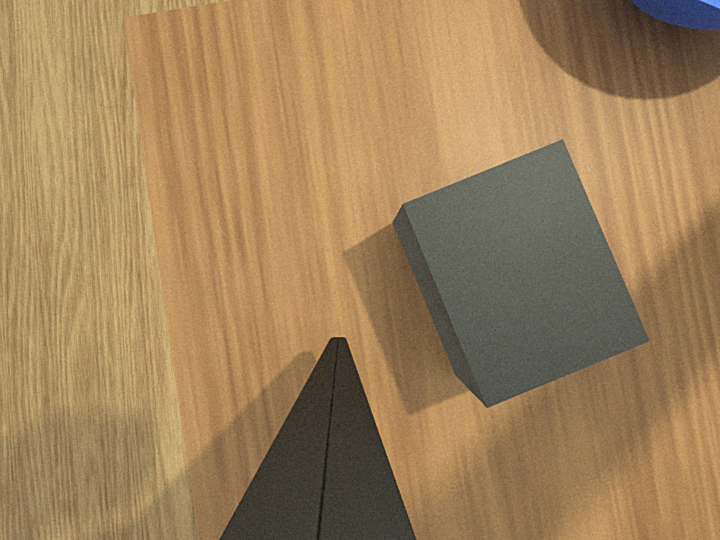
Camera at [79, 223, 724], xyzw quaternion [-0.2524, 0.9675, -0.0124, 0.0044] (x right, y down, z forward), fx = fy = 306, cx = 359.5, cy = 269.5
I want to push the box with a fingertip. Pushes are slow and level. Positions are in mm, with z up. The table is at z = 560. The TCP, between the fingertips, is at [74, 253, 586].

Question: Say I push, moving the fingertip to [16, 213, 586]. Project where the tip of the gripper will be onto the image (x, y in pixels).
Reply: [493, 327]

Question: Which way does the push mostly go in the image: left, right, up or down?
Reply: right

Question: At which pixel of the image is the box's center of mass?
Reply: [501, 272]

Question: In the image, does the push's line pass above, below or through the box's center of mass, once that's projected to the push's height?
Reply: Below it

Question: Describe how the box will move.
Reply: It slides, and turns counterclockwise by about 20° (seen from above).

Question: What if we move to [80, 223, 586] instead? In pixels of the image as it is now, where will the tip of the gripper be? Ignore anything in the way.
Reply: [359, 276]
